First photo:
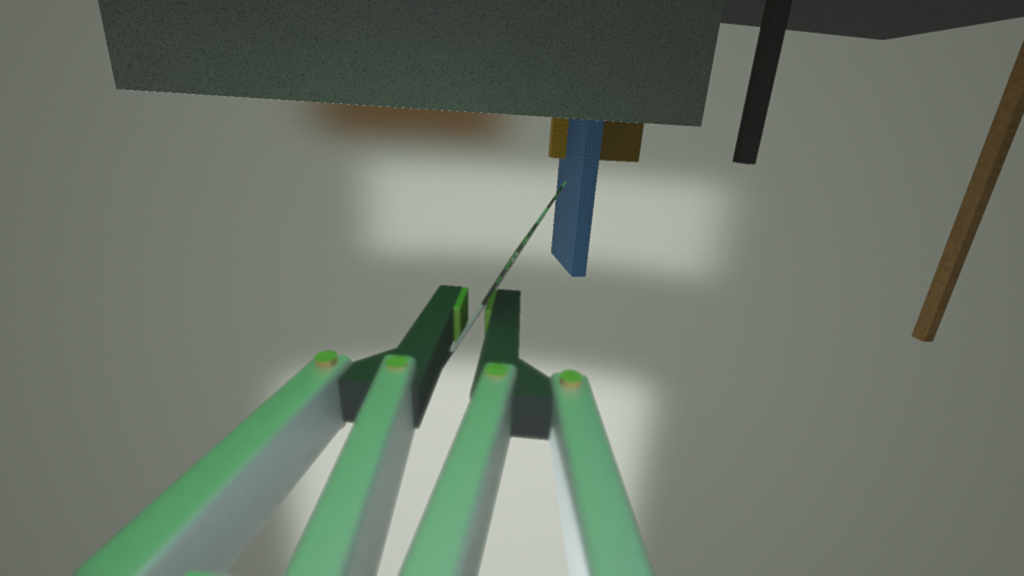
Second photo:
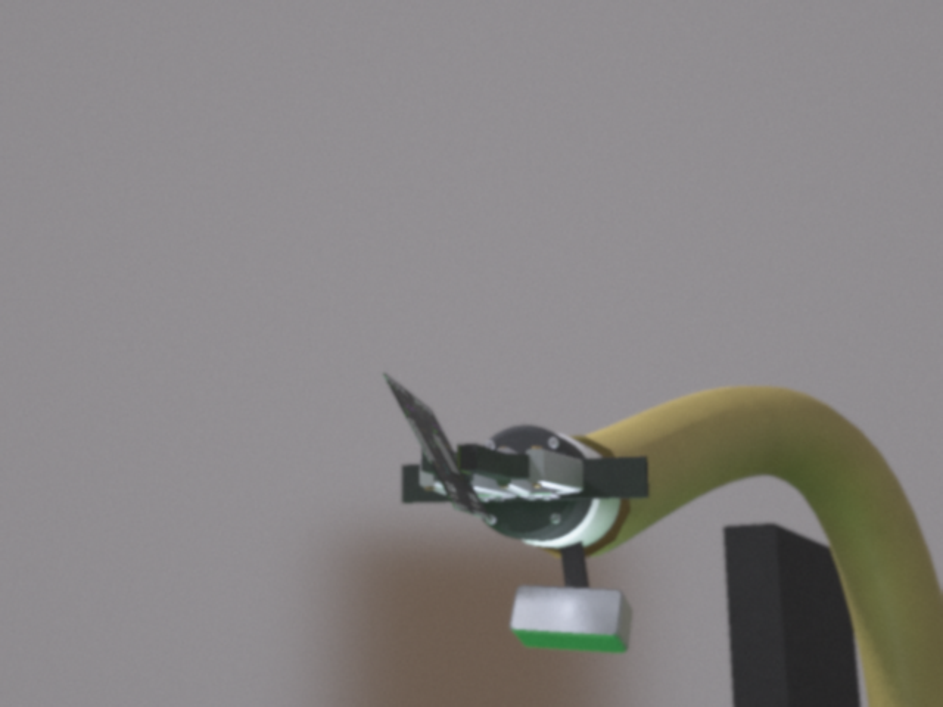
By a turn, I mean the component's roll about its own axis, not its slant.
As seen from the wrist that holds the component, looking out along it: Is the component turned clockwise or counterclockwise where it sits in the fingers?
clockwise
